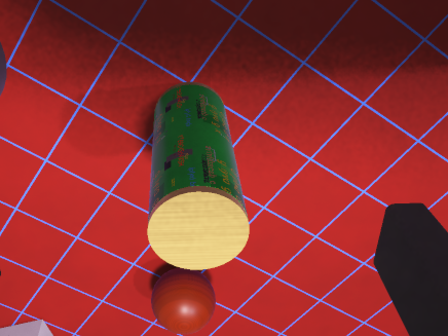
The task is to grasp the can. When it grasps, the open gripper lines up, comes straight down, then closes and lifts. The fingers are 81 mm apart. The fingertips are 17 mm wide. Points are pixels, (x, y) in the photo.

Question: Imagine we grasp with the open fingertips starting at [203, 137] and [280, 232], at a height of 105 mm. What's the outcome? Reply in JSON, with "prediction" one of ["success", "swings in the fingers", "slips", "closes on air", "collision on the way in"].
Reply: {"prediction": "slips"}
